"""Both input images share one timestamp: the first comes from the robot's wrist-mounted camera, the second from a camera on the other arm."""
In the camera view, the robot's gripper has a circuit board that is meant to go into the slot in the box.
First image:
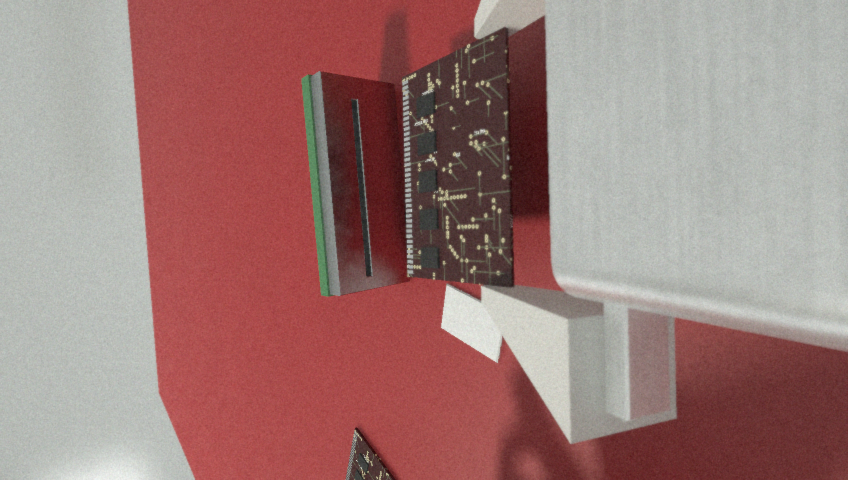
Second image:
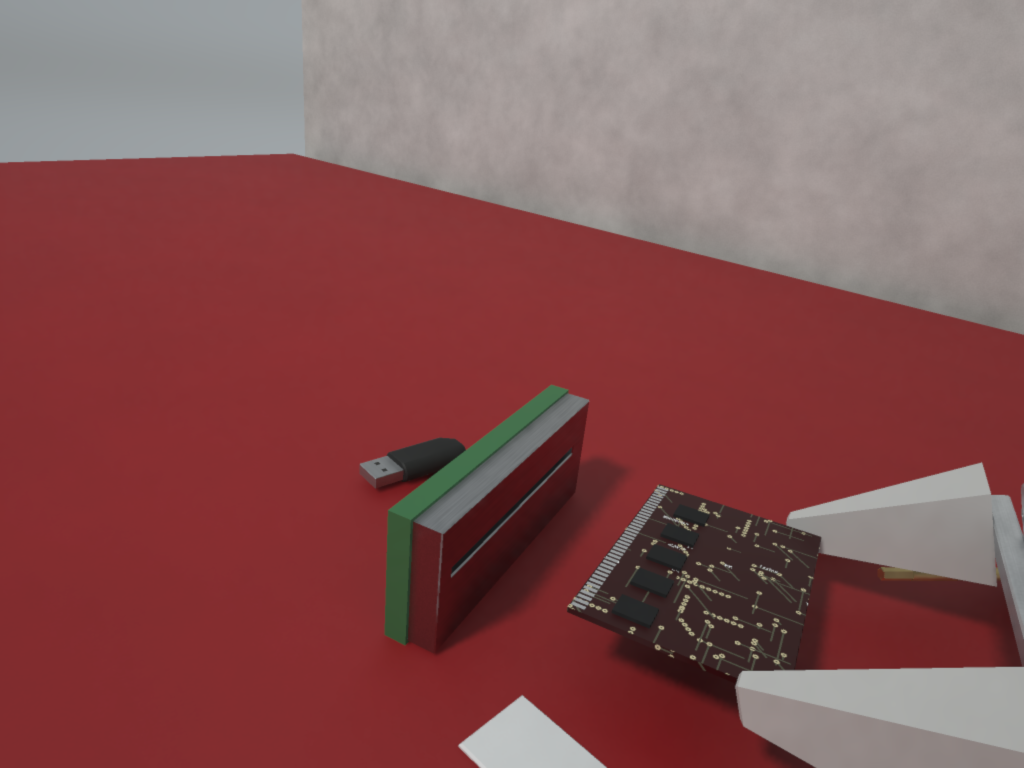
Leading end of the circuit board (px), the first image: [406, 177]
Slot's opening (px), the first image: [362, 188]
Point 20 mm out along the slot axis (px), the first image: [387, 184]
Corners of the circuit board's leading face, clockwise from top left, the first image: [401, 81], [405, 82], [410, 271], [407, 272]
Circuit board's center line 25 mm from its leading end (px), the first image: [448, 169]
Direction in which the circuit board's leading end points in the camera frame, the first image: [-0.64, 0.01, 0.77]
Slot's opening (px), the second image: [521, 501]
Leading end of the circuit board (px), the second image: [619, 537]
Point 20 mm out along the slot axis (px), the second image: [580, 524]
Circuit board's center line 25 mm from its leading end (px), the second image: [704, 568]
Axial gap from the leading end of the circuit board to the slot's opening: 32 mm
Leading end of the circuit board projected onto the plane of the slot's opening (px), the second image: [523, 501]
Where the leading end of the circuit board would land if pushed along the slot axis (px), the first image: [362, 185]
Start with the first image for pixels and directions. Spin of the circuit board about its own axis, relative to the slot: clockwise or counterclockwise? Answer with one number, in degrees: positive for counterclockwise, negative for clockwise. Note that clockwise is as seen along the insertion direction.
-4
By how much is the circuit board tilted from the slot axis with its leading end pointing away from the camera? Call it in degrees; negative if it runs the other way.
1
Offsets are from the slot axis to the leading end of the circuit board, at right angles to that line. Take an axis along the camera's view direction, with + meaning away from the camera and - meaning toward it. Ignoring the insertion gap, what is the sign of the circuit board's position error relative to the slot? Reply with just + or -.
+
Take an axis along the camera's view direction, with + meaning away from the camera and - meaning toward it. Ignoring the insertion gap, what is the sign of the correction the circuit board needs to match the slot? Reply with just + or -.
-
